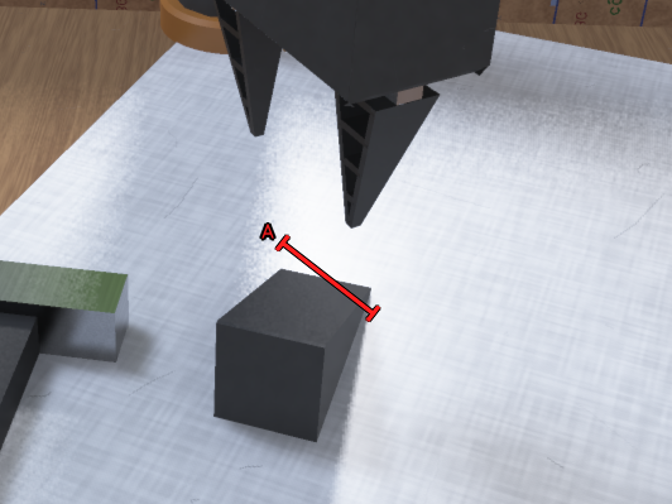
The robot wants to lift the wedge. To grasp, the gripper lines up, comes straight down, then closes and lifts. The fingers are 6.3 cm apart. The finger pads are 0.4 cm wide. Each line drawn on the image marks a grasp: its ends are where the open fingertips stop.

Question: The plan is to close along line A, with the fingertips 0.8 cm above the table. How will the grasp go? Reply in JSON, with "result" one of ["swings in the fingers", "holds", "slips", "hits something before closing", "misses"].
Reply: {"result": "slips"}
